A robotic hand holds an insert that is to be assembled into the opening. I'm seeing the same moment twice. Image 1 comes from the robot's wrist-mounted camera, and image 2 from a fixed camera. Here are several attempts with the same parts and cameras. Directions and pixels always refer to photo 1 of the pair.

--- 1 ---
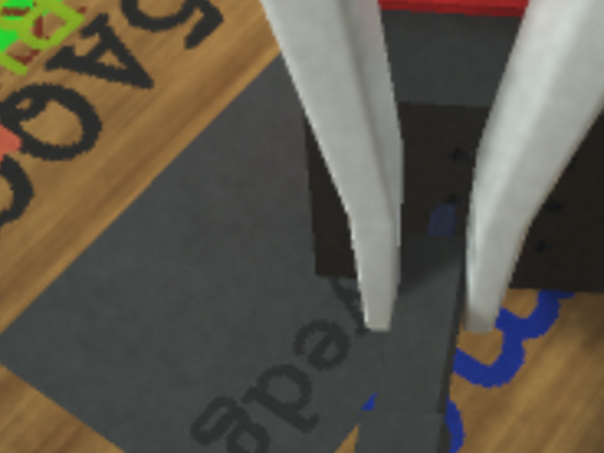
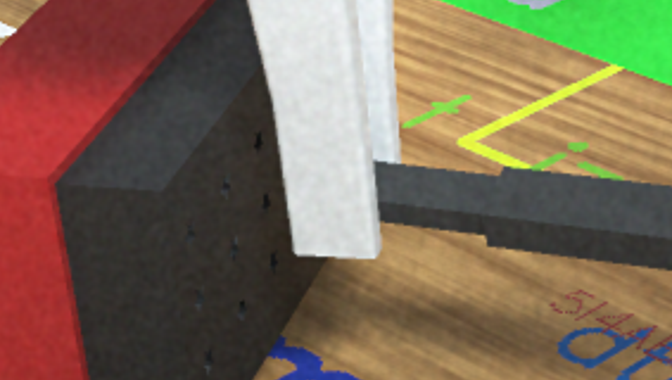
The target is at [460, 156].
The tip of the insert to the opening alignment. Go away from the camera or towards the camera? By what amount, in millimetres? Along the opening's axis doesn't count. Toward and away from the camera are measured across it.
away, 3.0 mm
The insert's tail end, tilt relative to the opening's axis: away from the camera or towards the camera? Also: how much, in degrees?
0°
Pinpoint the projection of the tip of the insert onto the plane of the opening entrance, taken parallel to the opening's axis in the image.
[448, 143]
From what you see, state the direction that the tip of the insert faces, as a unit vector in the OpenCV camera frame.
[0.16, -0.89, 0.43]

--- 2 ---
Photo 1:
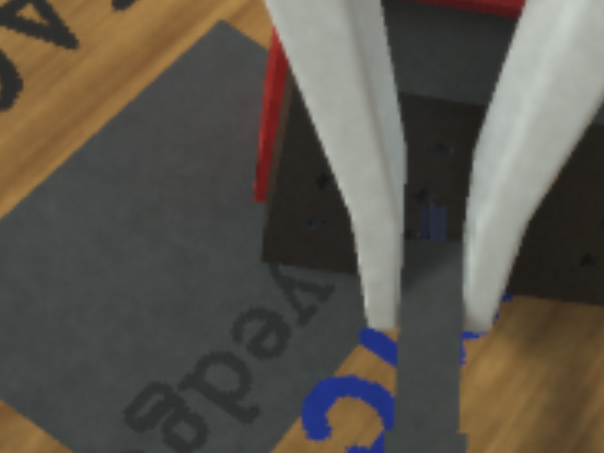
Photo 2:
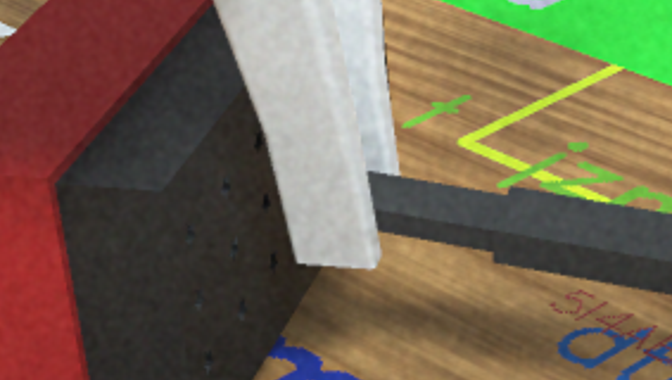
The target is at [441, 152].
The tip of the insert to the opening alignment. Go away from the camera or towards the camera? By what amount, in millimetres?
away, 1.8 mm
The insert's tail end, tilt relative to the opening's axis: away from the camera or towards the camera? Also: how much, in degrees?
away, 7°
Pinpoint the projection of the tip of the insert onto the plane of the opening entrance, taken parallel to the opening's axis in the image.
[435, 144]
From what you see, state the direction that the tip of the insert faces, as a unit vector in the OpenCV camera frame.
[0.05, -0.94, 0.33]

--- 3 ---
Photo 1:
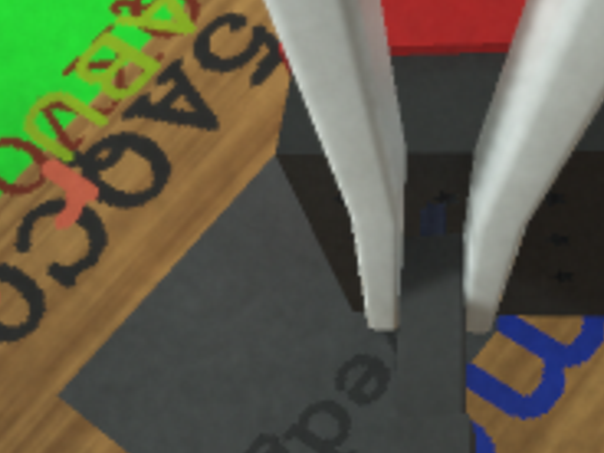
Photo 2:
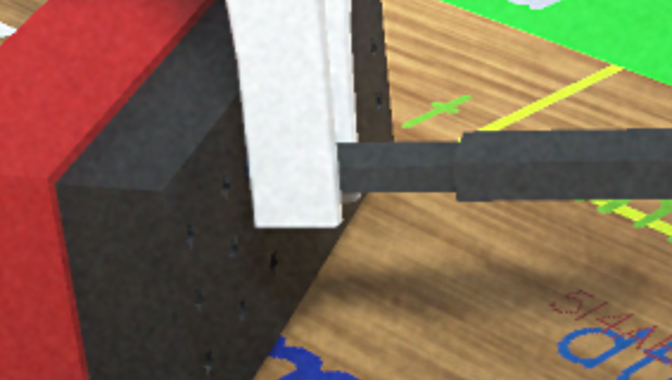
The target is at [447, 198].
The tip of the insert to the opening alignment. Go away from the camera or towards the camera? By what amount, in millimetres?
away, 3.5 mm
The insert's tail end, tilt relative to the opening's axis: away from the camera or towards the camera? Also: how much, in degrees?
towards, 3°
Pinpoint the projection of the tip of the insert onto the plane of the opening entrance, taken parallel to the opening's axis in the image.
[437, 184]
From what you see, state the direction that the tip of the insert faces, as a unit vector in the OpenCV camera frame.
[0.02, -0.90, 0.43]

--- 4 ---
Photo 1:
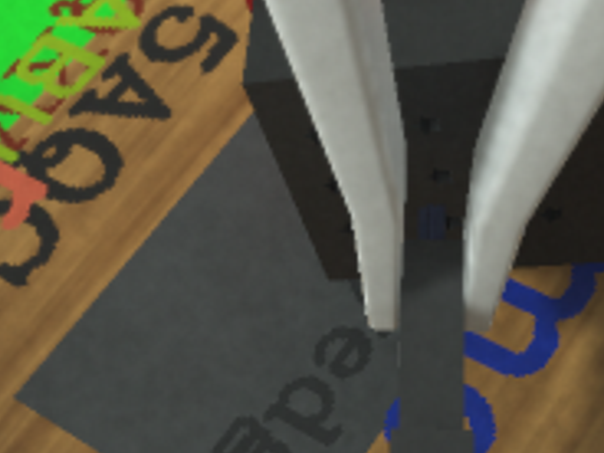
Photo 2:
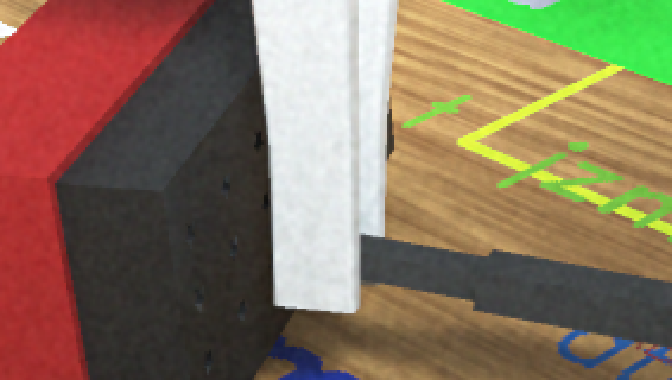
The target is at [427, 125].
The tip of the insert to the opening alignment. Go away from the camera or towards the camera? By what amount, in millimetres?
towards, 8.8 mm
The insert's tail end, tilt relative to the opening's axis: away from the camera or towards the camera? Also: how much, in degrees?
away, 7°
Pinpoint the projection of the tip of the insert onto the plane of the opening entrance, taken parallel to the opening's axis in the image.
[434, 166]
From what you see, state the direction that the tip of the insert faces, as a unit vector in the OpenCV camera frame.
[0.02, -0.94, 0.35]

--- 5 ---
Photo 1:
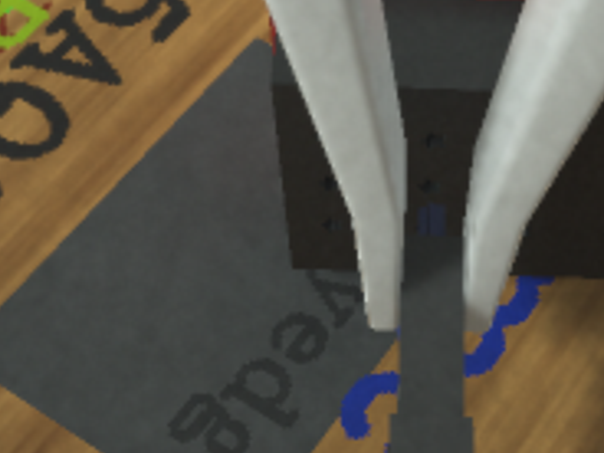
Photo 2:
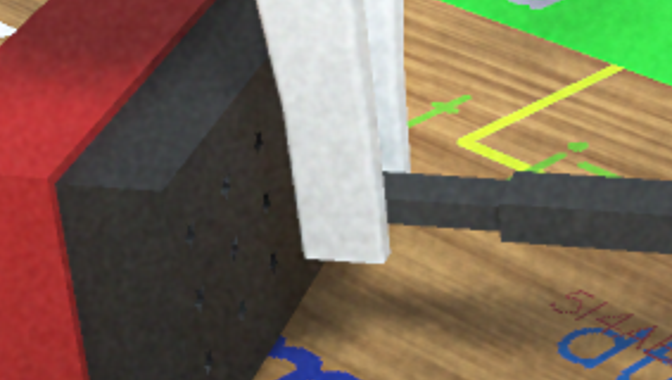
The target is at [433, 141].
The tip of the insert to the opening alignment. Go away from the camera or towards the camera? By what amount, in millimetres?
0.0 mm
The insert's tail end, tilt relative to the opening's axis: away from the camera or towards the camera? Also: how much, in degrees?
0°
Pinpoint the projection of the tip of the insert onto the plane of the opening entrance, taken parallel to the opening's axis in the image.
[433, 141]
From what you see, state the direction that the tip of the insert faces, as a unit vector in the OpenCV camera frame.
[0.02, -0.90, 0.43]
